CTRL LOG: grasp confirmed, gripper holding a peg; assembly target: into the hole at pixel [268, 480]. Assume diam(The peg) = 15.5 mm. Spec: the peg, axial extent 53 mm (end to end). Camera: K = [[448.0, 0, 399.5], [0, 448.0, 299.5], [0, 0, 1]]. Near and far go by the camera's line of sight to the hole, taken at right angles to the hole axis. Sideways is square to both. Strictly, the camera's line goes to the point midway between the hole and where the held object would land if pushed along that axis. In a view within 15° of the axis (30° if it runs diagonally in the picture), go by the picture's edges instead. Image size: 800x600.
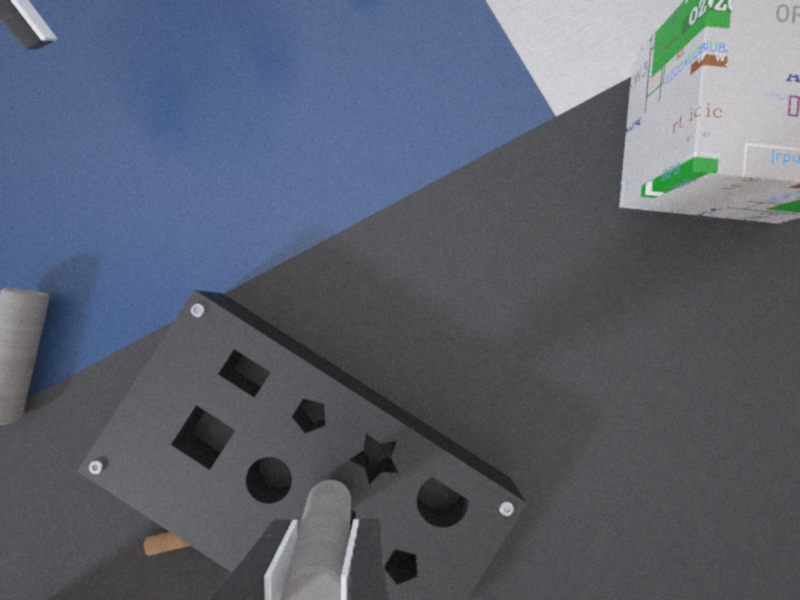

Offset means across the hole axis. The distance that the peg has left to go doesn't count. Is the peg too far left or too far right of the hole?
right

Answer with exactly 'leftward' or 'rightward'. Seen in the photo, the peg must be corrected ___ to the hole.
leftward

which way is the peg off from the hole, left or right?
right

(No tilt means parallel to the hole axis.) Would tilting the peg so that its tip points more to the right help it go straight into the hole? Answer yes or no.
yes

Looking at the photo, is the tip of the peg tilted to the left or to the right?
To the left.
